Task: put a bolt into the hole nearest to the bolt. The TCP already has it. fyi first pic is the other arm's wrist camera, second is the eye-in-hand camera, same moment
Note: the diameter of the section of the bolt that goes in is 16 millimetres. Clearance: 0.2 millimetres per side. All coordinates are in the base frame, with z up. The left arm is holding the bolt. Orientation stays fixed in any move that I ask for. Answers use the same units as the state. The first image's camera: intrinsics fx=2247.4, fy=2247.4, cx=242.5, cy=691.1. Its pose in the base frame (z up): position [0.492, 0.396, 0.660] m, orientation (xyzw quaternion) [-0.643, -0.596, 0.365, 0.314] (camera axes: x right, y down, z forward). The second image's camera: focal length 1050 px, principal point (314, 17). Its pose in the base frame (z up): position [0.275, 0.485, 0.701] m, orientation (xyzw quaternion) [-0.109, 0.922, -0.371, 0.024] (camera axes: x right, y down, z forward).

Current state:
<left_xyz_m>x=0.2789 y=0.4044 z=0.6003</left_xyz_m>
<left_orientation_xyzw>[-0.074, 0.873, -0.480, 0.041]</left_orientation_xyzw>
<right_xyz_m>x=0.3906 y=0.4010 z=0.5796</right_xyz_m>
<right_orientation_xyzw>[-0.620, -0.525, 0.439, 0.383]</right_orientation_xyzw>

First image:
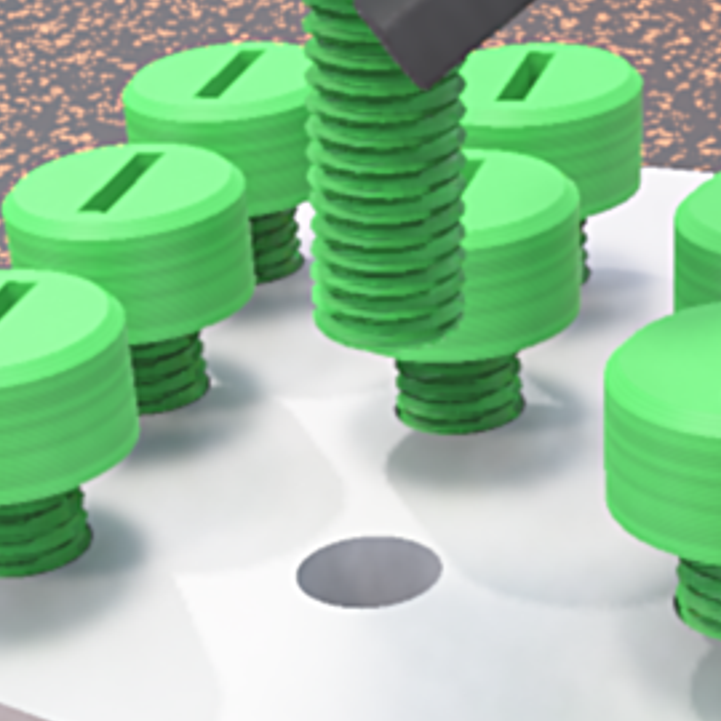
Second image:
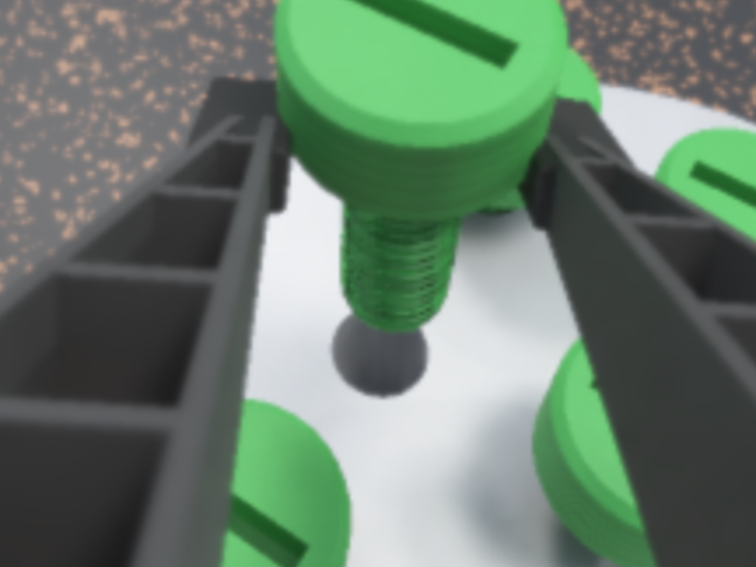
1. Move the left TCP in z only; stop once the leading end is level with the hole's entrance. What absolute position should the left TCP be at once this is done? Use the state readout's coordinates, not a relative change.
x=0.2789 y=0.4044 z=0.5711
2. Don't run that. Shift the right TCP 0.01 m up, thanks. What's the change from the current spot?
x=0.0000 y=0.0000 z=0.0100
